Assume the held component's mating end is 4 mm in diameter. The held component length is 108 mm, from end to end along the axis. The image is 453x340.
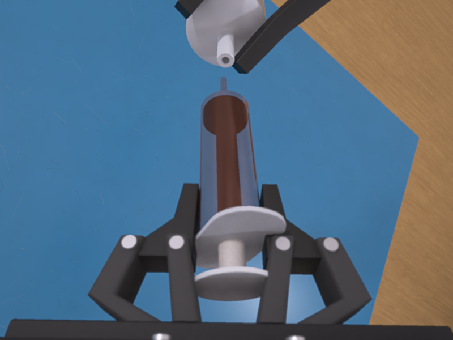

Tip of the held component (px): (223, 79)
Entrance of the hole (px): (225, 60)
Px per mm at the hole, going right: 1.9

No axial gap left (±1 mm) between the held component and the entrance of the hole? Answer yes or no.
No
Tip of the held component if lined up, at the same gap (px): (225, 71)
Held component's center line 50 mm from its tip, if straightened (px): (220, 152)
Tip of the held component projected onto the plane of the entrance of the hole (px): (223, 68)

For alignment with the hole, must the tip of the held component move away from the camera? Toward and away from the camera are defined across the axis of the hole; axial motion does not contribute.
No

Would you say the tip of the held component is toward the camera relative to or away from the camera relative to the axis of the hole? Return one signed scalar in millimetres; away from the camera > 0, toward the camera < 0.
4.7

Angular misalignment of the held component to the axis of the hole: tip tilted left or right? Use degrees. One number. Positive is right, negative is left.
-3

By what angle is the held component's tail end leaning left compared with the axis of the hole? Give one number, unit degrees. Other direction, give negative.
-3
